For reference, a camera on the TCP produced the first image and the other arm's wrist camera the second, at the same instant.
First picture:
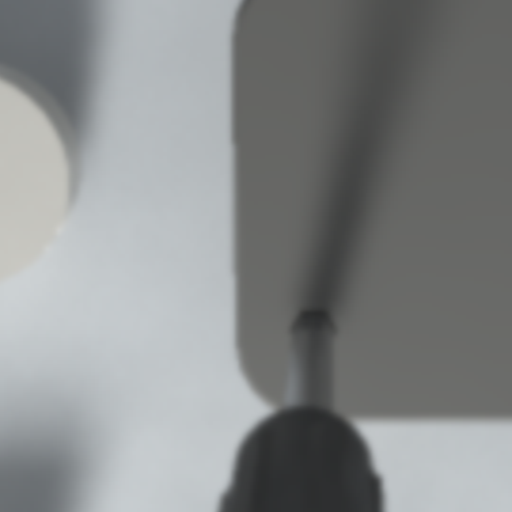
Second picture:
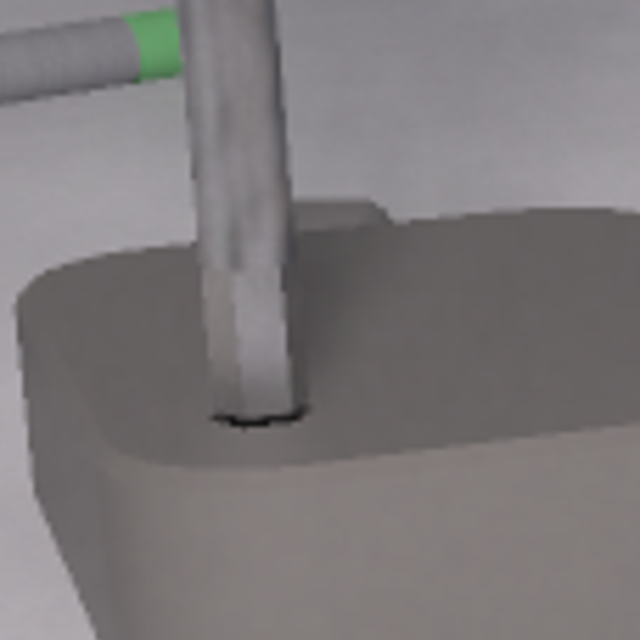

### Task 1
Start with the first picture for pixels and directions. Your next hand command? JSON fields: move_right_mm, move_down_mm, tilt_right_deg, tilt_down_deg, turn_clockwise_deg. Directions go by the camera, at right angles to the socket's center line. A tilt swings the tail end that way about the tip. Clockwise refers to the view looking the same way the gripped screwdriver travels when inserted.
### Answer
{"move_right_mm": 0.0, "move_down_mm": 0.0, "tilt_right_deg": 0, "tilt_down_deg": 0, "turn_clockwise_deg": 0}
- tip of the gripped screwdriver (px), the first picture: (313, 331)
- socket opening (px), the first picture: (313, 331)
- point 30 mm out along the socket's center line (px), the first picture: (310, 389)
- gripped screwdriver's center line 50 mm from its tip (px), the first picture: (306, 440)
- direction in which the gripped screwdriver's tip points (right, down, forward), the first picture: [0.01, -0.26, 0.97]
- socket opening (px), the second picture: (262, 413)
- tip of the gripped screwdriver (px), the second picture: (261, 410)
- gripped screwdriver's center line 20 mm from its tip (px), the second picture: (234, 104)
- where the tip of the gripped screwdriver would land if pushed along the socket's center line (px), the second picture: (262, 413)
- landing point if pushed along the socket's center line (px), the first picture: (313, 331)
